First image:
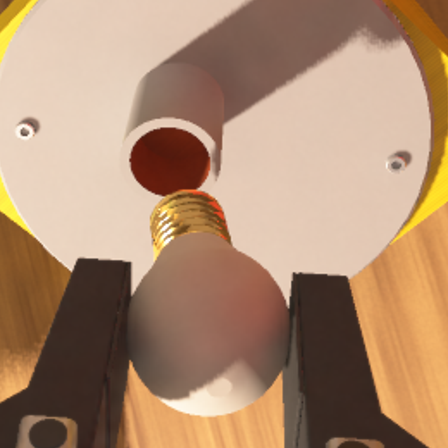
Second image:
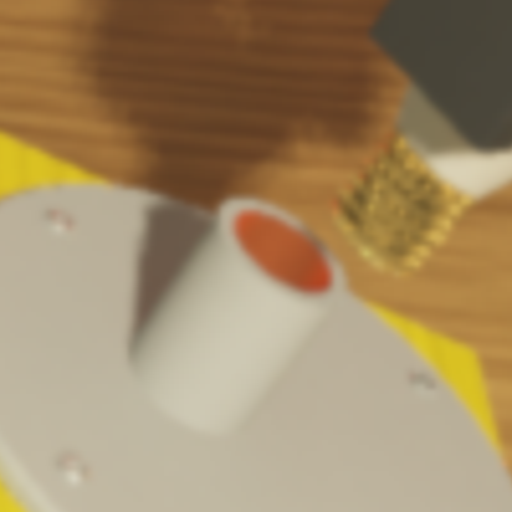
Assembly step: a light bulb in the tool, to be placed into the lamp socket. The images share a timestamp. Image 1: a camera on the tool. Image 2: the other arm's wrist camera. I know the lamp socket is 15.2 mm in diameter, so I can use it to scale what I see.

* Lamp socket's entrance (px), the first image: (170, 162)
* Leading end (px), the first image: (187, 219)
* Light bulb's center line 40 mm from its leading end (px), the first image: (217, 375)
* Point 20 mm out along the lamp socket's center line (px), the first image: (160, 224)
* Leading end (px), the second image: (369, 240)
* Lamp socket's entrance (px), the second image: (283, 252)
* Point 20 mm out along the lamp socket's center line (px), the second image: (369, 132)
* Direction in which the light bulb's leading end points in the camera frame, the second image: [-0.63, 0.64, 0.44]
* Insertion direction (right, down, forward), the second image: [-0.55, 0.60, 0.58]
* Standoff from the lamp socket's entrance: 8.1 mm
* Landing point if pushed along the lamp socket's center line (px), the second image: (335, 287)
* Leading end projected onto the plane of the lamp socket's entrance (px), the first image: (189, 195)

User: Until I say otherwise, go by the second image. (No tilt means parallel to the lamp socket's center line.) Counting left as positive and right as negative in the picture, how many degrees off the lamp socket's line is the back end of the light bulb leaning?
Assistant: -4°

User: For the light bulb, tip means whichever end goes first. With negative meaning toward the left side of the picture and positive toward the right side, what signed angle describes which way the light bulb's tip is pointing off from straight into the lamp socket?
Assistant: -4°

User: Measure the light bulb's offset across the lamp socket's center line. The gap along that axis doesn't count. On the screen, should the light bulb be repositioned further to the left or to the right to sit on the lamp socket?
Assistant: It should be repositioned further to the left.

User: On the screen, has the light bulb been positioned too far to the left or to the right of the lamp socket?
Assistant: It has been positioned too far to the right.

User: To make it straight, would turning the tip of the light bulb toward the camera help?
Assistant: No
